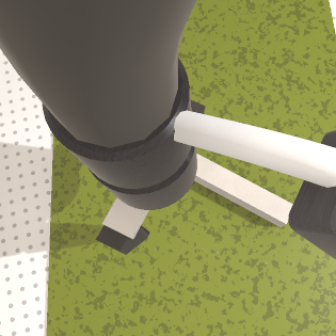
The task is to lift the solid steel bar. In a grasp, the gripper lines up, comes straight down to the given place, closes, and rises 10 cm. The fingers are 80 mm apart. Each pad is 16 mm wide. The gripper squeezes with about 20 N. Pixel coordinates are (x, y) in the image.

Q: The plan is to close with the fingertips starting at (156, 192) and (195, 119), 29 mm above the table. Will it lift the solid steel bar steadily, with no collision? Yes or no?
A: No
